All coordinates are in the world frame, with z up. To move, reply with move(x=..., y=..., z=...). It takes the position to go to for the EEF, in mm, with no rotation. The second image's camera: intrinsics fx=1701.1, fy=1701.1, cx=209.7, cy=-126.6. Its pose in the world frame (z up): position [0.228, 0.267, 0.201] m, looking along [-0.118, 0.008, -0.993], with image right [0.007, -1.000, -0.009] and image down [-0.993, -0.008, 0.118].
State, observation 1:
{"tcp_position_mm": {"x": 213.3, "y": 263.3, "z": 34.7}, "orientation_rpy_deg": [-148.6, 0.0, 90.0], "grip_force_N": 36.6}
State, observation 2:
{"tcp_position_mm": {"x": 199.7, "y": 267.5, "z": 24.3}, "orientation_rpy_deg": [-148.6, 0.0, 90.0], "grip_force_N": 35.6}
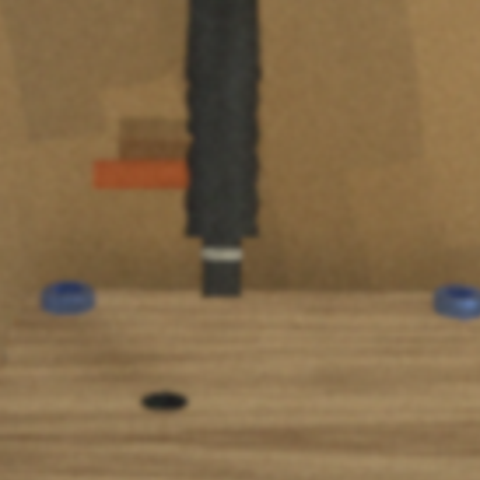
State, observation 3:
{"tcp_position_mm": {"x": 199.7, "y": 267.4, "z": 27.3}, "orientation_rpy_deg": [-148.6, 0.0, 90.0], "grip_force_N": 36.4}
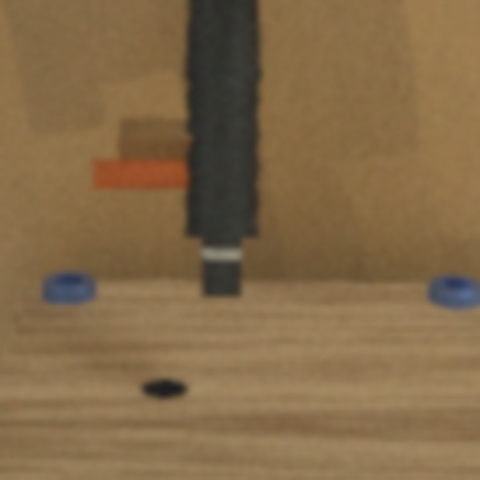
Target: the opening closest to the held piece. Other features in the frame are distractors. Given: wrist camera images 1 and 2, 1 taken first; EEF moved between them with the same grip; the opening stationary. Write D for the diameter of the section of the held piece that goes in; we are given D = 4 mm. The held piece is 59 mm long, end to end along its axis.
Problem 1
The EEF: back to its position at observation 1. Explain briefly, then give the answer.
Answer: Now at {"x": 199.7, "y": 267.4, "z": 27.3}
Move by {"x": 13.6, "y": -4.1, "z": 7.4}
x: 199.7 + 13.6 = 213.3
y: 267.4 - 4.1 = 263.3
z: 27.3 + 7.4 = 34.7
Answer: move(x=213.3, y=263.3, z=34.7)

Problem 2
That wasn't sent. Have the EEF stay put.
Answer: move(x=199.7, y=267.4, z=27.3)
